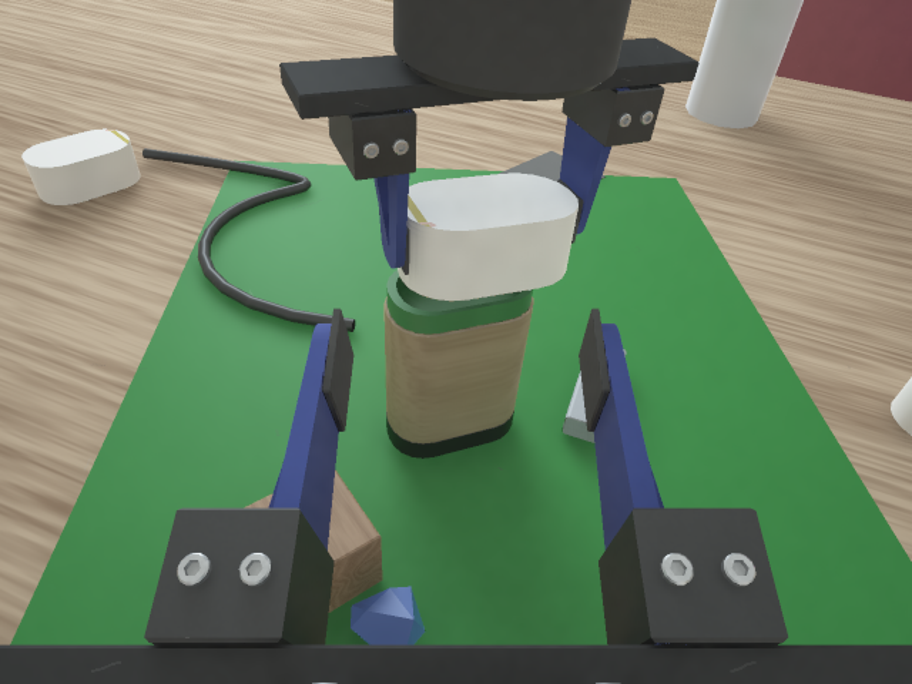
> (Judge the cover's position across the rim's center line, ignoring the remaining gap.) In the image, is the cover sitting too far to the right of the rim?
Yes

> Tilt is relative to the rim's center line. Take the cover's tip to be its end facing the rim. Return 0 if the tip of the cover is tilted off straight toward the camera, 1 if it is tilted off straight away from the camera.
0

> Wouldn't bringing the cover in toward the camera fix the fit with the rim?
No

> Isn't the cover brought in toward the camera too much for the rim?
Yes

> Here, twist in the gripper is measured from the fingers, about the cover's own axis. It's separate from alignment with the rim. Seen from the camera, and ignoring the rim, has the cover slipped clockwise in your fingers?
Yes

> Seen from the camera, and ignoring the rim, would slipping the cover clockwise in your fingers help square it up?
No

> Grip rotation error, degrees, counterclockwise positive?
-2°
